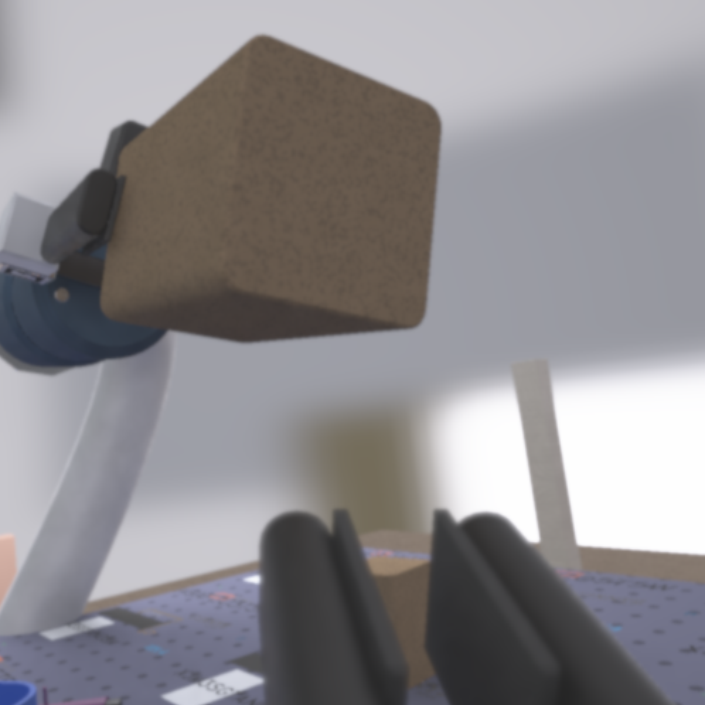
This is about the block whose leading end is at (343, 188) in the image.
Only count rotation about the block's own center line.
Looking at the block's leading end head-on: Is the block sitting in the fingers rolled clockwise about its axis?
No
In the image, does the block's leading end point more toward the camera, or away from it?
Toward
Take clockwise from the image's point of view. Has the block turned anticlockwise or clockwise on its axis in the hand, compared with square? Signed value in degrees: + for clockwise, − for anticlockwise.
-6
